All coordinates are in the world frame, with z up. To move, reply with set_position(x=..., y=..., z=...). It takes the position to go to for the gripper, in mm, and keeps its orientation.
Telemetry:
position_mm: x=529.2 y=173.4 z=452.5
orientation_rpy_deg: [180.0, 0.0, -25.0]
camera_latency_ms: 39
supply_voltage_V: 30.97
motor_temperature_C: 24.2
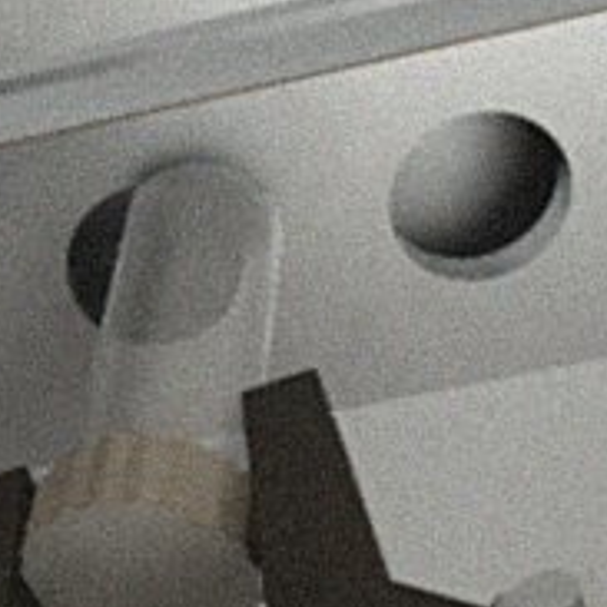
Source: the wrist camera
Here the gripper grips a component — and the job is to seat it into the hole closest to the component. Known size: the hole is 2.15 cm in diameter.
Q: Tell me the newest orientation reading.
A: [180.0, 0.0, -25.0]

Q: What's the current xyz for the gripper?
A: x=529.2 y=173.4 z=452.5
